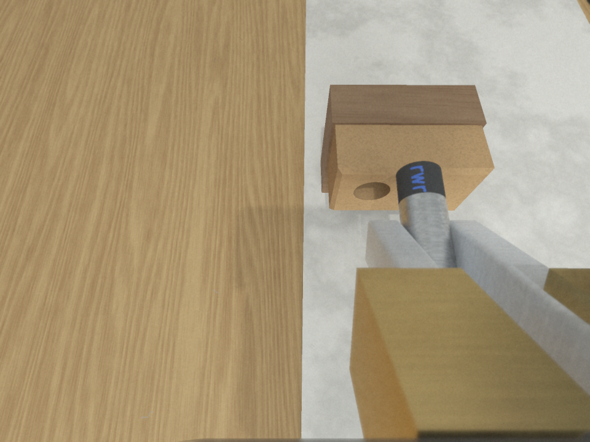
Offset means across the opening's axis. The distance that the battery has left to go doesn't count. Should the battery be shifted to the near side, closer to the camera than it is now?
No

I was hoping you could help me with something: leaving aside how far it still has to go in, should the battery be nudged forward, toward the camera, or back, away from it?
back

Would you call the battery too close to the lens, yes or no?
Yes

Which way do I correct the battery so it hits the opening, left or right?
left

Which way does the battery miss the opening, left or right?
right

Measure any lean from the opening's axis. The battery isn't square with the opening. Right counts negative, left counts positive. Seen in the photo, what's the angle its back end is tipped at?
3°

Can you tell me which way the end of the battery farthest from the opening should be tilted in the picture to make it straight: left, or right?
Right

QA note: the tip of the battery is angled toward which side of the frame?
Right
